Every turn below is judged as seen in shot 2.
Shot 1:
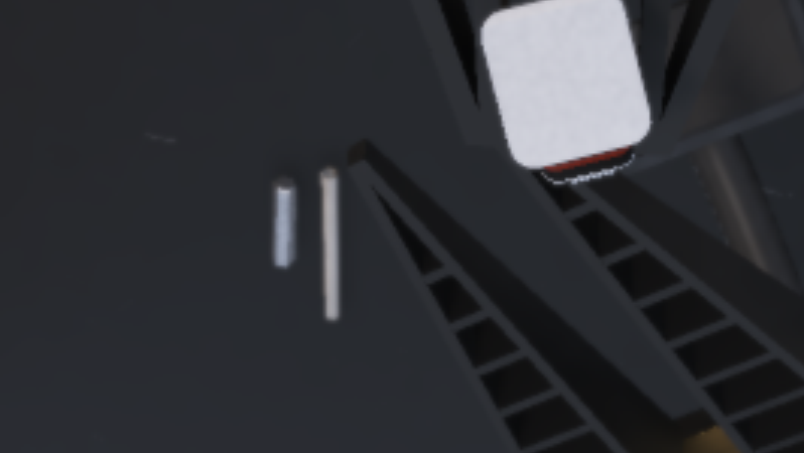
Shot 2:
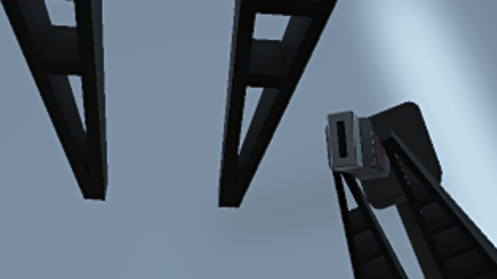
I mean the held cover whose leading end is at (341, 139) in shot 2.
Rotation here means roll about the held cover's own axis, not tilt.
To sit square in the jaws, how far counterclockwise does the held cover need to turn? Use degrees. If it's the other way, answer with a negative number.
+17
